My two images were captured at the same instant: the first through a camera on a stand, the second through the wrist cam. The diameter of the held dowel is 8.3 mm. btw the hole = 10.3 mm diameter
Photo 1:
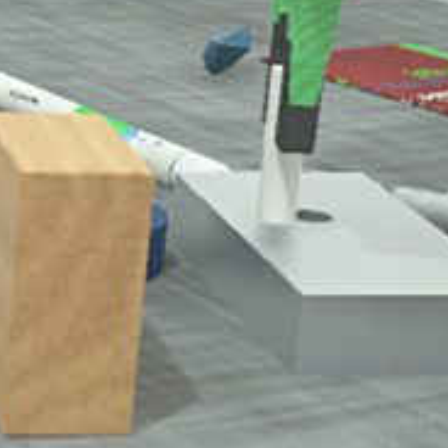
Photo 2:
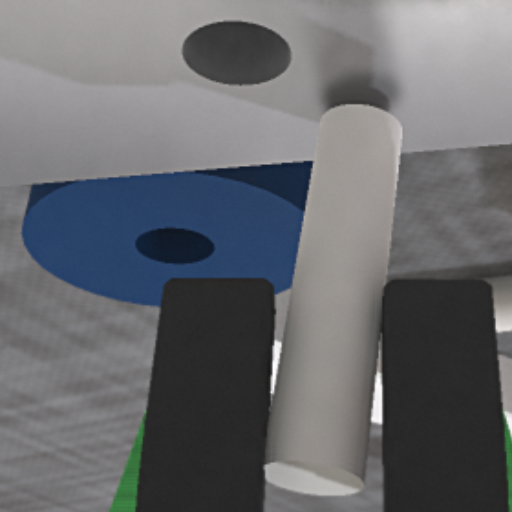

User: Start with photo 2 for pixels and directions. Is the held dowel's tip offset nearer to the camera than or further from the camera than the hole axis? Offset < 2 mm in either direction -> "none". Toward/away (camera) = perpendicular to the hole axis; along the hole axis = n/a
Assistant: further
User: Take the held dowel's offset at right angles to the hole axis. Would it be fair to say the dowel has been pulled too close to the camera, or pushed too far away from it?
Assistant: pushed
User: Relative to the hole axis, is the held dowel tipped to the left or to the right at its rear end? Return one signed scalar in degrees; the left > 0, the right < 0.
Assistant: 7
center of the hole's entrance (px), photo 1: (310, 216)
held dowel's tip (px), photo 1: (275, 220)
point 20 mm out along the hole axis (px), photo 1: (321, 125)
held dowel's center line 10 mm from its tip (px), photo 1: (280, 173)
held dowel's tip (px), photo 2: (361, 127)
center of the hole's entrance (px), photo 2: (237, 54)
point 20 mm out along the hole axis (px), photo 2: (216, 258)
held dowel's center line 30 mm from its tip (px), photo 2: (315, 451)
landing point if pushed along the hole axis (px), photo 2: (361, 111)
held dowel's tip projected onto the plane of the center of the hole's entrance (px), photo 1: (274, 229)
